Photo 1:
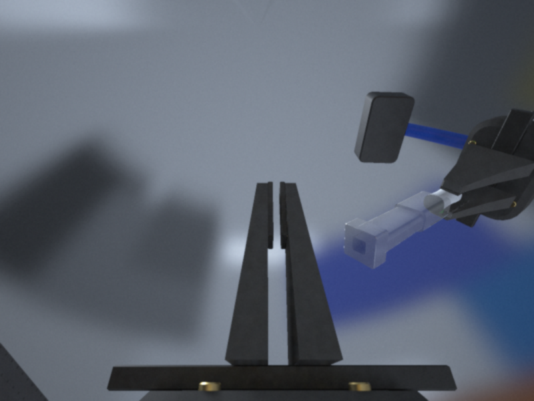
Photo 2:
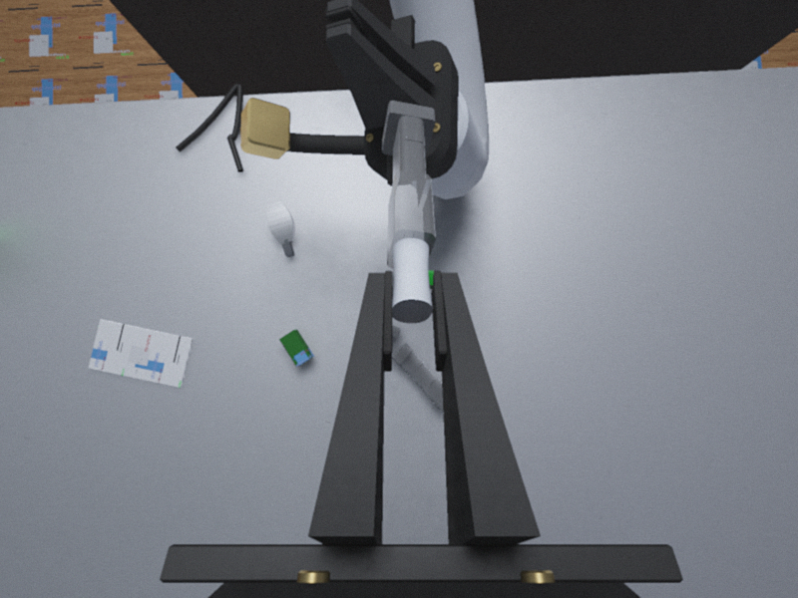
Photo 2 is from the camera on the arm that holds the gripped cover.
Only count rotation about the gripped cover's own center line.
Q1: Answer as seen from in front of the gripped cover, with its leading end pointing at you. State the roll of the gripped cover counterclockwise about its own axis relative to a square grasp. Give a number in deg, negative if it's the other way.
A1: 10.8
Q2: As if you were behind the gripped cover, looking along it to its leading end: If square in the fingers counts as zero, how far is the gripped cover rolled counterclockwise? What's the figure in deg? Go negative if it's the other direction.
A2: -10.8
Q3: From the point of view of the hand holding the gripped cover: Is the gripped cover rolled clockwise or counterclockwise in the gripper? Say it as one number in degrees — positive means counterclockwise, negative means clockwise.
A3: -10.8
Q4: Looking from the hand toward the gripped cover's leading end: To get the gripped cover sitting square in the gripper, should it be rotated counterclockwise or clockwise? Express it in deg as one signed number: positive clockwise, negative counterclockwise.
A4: -10.8
